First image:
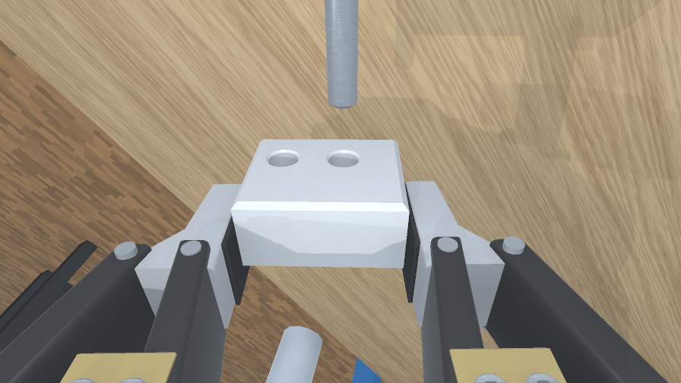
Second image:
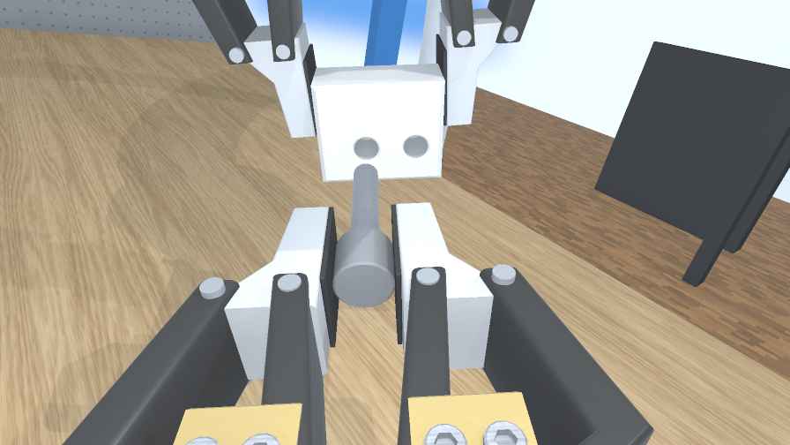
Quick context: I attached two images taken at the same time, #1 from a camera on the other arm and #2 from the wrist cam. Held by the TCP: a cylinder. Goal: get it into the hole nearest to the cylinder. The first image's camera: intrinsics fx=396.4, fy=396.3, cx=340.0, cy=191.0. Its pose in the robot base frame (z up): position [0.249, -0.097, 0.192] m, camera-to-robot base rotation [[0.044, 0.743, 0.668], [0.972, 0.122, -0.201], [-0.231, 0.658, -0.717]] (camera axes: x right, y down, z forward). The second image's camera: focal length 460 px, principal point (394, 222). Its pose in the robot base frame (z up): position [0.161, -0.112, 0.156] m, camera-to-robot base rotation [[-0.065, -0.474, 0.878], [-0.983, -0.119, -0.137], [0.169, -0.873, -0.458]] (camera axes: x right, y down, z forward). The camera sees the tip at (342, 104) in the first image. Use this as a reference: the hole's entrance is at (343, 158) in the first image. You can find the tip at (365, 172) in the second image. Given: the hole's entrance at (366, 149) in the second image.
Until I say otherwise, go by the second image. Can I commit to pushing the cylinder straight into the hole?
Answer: Yes. It's lined up and straight, so guide it straight in.
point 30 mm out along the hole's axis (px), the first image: (342, 55)
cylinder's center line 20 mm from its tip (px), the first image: (341, 26)
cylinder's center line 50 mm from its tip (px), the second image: (364, 274)
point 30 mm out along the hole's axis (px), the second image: (365, 193)
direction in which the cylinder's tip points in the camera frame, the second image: [-0.04, -0.58, 0.81]
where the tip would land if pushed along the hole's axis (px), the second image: (366, 149)
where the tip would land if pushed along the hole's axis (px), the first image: (343, 158)
